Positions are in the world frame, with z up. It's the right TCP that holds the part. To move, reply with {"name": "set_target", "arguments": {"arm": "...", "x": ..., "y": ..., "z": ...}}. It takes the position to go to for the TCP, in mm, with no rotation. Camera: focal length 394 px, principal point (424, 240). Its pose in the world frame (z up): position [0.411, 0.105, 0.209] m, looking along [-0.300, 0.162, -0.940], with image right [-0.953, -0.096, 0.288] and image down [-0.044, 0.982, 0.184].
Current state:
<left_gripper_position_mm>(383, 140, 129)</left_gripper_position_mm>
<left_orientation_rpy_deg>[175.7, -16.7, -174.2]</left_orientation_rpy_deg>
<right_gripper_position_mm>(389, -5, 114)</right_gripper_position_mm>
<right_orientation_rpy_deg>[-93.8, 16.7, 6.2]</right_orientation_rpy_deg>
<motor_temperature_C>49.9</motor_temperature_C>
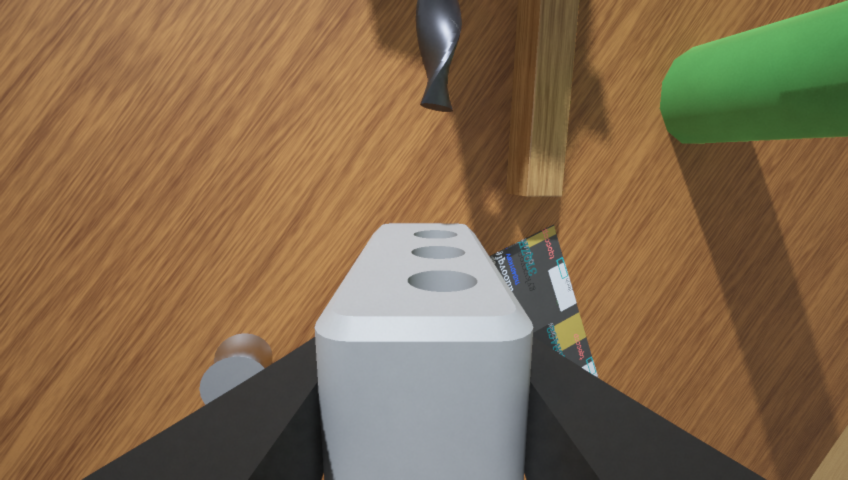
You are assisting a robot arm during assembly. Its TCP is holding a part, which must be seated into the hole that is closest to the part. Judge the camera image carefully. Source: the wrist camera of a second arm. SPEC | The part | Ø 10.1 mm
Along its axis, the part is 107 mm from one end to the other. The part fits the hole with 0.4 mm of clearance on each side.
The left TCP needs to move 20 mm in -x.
{"name": "set_target", "arguments": {"arm": "left", "x": 363, "y": 140, "z": 129}}
